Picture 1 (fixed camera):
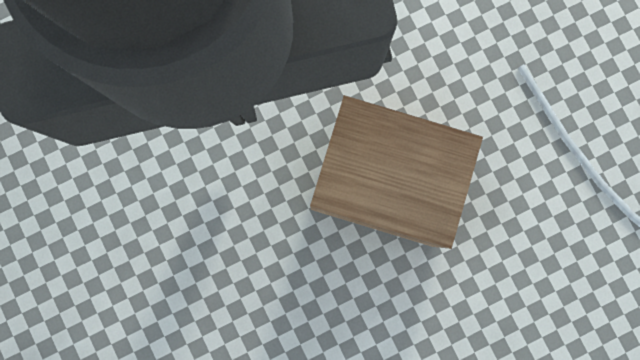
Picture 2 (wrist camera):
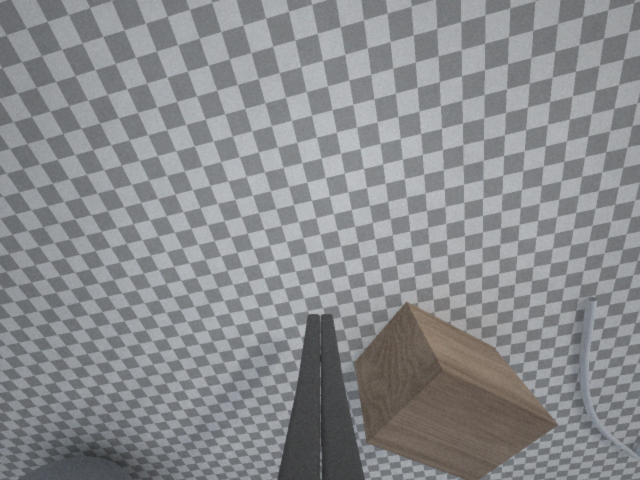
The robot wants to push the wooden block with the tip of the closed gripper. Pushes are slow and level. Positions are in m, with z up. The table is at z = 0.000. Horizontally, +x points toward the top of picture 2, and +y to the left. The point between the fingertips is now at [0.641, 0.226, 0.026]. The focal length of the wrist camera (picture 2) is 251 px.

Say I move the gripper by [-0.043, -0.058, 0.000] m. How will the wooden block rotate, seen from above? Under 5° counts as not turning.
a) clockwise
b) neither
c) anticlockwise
b

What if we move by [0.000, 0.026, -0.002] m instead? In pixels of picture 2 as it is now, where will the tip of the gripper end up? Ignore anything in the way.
[267, 319]

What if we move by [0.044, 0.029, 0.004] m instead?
[249, 242]
